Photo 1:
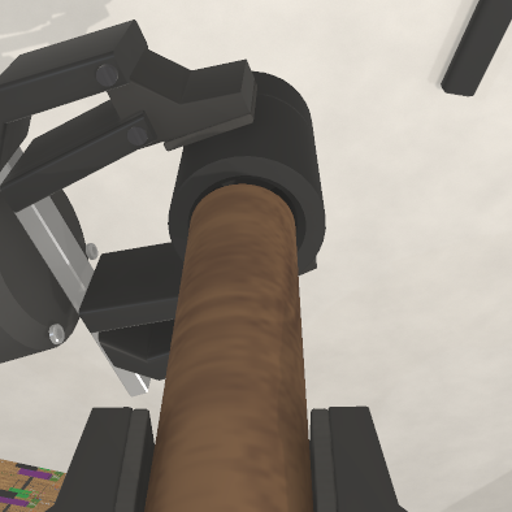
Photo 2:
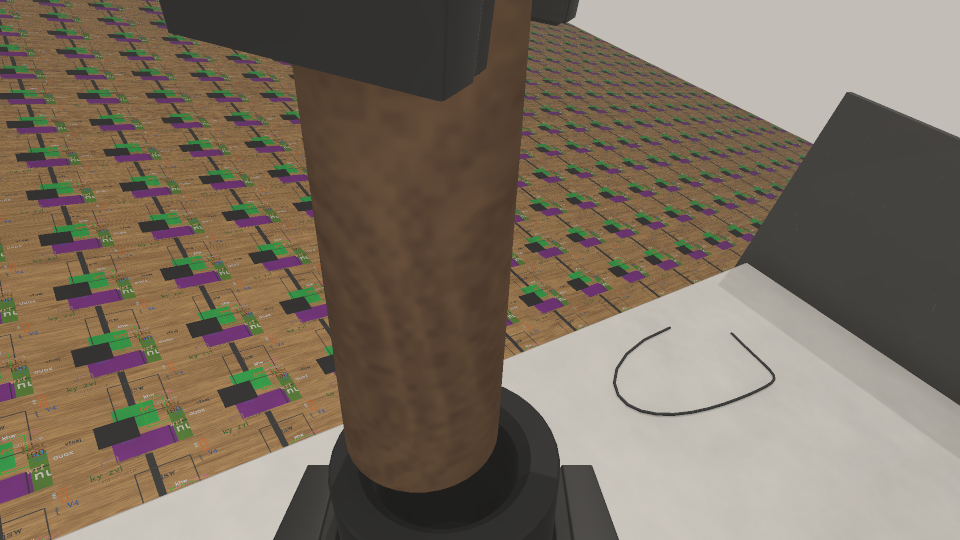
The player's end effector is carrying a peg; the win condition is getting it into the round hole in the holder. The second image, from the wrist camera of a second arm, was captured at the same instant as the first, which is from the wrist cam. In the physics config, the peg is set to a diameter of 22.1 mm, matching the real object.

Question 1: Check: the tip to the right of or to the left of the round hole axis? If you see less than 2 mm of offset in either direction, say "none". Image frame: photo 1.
none
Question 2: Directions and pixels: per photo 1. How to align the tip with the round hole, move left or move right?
Right
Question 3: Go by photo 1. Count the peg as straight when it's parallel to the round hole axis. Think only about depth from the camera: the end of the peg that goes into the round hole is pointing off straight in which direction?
Toward the camera
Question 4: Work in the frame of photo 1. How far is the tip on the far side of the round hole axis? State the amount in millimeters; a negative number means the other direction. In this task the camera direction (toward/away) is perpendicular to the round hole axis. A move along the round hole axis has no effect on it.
-3
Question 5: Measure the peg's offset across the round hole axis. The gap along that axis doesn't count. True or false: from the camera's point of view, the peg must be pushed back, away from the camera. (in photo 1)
True
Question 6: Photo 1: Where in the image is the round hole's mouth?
(246, 227)
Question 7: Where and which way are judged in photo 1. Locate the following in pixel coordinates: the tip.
(242, 225)
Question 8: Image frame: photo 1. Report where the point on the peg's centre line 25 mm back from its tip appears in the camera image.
(239, 304)
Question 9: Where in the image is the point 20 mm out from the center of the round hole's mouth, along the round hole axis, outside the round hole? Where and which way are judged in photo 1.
(244, 283)
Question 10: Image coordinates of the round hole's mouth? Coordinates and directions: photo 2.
(445, 453)
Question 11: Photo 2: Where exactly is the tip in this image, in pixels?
(422, 431)
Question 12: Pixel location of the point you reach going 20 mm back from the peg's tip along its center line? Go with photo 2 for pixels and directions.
(419, 325)
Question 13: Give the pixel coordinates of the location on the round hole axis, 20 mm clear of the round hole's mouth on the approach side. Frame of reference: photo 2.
(440, 351)
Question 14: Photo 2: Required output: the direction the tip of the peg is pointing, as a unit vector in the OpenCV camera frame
[-0.04, 0.84, 0.54]
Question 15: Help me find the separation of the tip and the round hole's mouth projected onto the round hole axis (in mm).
4
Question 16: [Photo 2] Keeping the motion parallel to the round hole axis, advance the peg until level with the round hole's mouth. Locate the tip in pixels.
(424, 451)
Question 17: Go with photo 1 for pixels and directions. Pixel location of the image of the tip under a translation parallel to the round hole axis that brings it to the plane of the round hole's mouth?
(243, 215)
